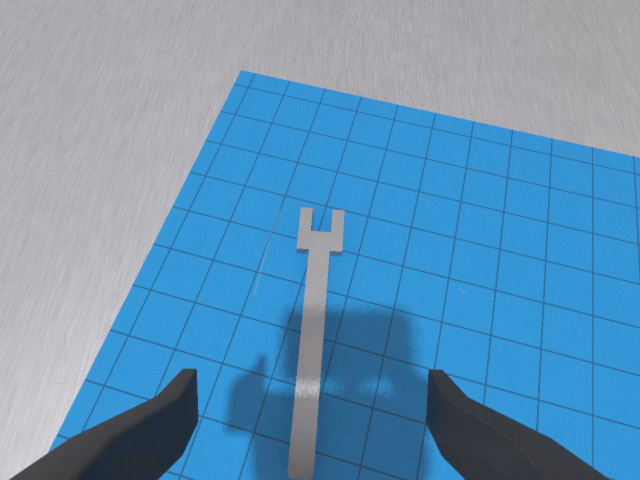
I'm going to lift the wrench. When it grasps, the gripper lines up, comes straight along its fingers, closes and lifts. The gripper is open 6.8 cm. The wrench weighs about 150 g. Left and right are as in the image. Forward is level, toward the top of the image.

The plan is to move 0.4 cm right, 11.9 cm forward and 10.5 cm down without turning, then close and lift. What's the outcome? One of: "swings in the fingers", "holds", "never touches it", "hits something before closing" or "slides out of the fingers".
never touches it
